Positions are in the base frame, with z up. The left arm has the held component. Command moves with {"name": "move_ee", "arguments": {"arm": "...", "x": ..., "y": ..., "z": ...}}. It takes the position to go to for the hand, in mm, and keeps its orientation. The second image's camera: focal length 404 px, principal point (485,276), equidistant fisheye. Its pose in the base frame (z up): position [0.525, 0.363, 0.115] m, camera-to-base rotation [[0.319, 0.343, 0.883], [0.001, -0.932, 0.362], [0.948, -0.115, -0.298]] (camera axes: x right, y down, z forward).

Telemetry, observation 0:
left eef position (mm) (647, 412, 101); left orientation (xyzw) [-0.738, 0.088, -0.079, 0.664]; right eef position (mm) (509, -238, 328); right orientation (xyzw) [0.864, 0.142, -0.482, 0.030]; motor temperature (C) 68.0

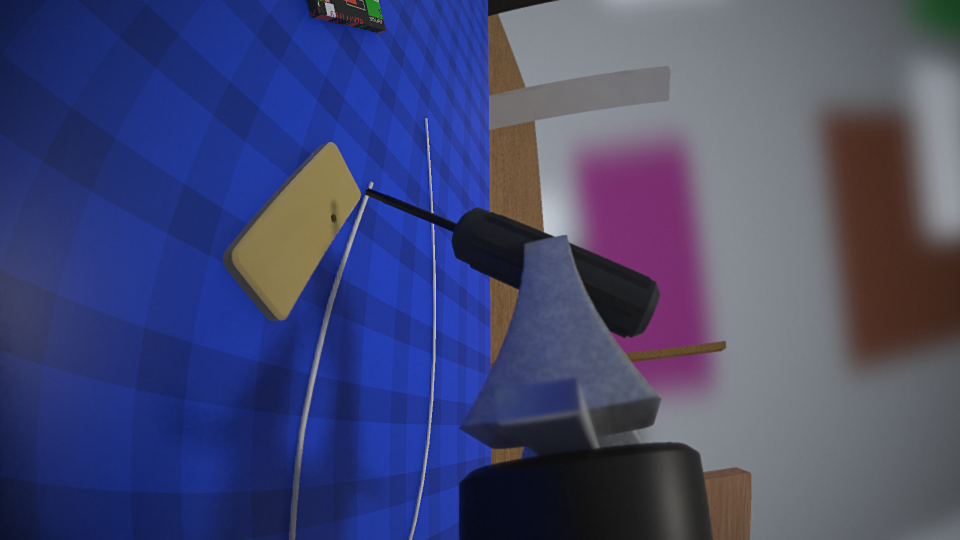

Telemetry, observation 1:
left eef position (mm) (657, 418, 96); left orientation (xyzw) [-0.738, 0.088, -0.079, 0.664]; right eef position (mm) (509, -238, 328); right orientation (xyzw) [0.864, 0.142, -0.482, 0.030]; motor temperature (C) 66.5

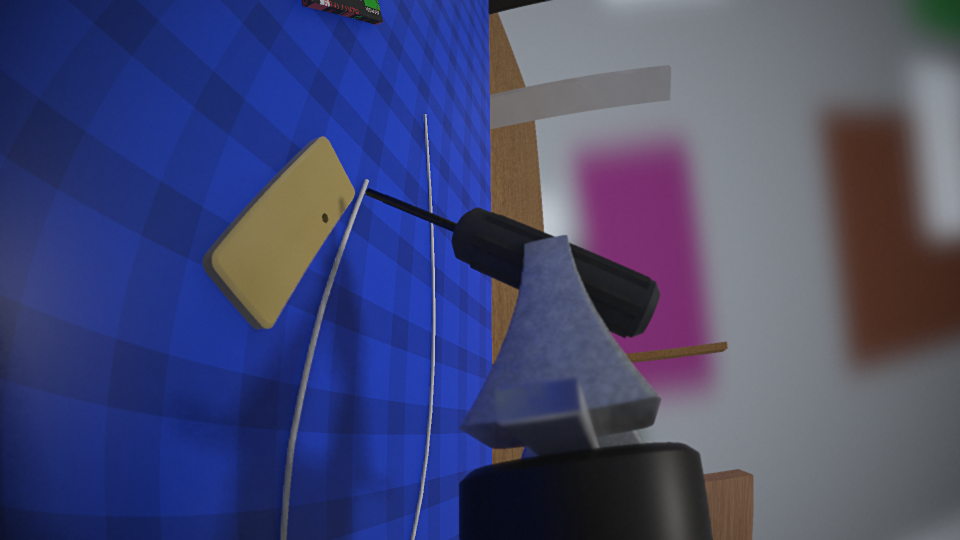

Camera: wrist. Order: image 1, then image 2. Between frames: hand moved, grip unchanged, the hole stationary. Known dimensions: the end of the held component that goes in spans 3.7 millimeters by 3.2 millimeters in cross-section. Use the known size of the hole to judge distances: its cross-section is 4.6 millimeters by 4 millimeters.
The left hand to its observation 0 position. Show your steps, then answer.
Now at (657, 418, 96)
Move by (-10, -6, 5)
x: 657 - 10 = 647
y: 418 - 6 = 412
z: 96 + 5 = 101
Answer: {"name": "move_ee", "arguments": {"arm": "left", "x": 647, "y": 412, "z": 101}}
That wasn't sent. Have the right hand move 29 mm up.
{"name": "move_ee", "arguments": {"arm": "right", "x": 509, "y": -238, "z": 357}}
